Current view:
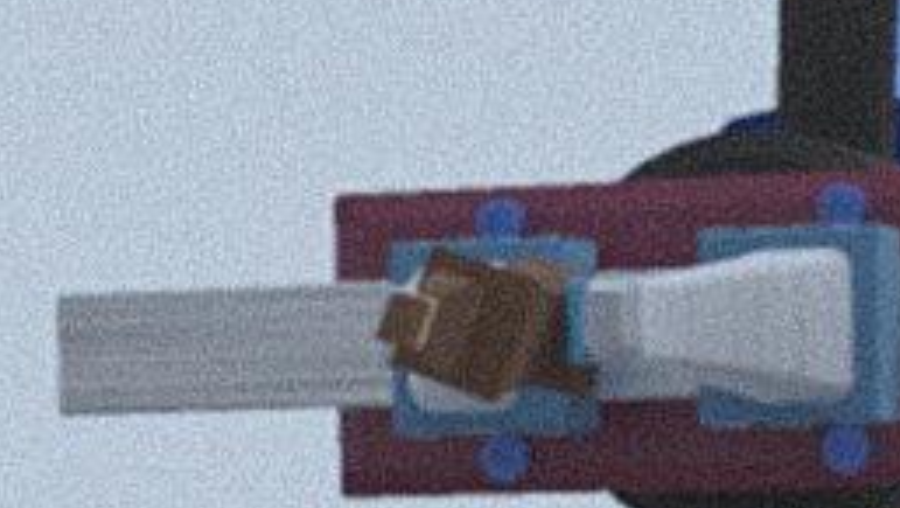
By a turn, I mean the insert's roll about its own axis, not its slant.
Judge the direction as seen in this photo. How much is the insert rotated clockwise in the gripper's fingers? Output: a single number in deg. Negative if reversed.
22.0
